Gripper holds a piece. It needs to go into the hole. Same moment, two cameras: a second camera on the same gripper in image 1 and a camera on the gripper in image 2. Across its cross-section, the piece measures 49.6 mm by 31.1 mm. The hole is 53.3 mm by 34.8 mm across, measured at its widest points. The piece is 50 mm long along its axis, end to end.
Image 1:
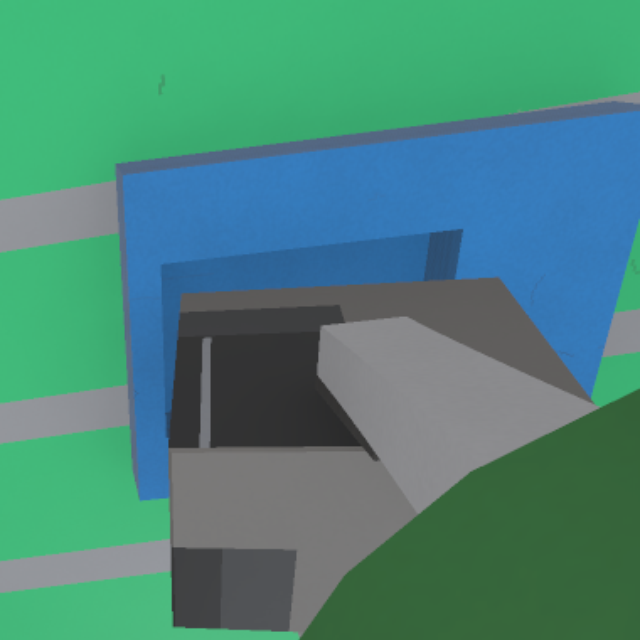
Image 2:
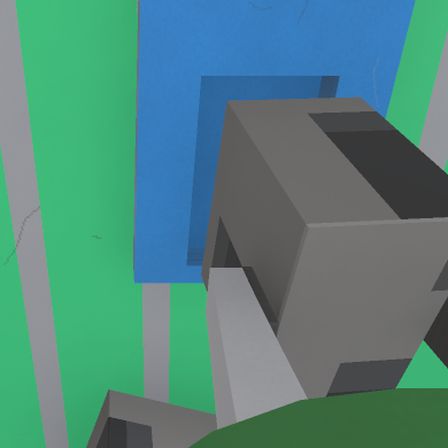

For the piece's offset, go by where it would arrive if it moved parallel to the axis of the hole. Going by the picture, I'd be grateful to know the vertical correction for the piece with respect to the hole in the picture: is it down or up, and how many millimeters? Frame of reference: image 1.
Up, 1.2 mm
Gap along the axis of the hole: 12.4 mm

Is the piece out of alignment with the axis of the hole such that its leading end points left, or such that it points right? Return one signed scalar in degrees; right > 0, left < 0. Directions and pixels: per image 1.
10.2

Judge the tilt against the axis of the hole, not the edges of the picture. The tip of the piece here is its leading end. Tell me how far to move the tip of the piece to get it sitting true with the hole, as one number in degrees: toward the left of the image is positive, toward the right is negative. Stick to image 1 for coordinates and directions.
10.2°

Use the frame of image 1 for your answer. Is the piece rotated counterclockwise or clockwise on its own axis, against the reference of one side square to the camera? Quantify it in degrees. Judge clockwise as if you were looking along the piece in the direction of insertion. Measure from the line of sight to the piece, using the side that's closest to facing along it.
16.2 deg clockwise
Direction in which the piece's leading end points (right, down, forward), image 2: [-0.09, -0.67, 0.73]
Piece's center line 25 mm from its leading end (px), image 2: (305, 252)

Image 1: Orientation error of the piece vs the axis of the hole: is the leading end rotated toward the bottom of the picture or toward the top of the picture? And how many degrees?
6.6 deg up

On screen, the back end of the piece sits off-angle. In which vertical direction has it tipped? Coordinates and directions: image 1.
Down
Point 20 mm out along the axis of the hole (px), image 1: (338, 379)
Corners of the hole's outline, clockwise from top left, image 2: (201, 75), (339, 75), (301, 265), (186, 265)
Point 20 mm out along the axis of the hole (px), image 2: (274, 205)
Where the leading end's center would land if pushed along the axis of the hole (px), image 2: (260, 179)
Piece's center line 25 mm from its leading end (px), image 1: (341, 444)
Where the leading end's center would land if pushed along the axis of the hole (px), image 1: (303, 346)
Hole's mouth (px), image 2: (255, 179)
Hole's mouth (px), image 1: (304, 340)
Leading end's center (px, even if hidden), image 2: (271, 194)
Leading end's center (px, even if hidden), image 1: (324, 369)
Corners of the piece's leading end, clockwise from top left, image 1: (183, 294), (494, 279), (457, 440), (185, 443)

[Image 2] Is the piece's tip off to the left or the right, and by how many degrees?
The left, 5.4°

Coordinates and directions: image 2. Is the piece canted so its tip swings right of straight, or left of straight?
Left
